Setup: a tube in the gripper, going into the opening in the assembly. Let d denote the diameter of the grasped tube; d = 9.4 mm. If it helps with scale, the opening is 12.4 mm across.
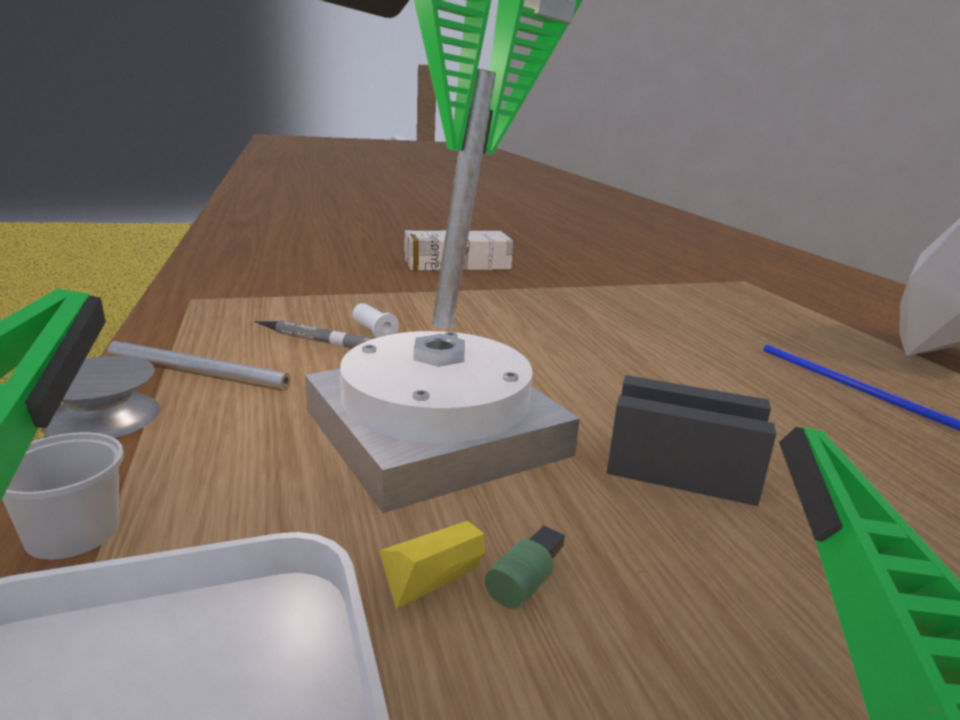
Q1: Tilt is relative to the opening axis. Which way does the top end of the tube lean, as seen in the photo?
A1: Right
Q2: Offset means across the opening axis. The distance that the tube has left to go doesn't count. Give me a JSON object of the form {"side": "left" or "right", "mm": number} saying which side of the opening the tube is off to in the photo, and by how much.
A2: {"side": "right", "mm": 0.9}
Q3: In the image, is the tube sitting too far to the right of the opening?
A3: Yes
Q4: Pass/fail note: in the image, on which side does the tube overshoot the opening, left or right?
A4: Right
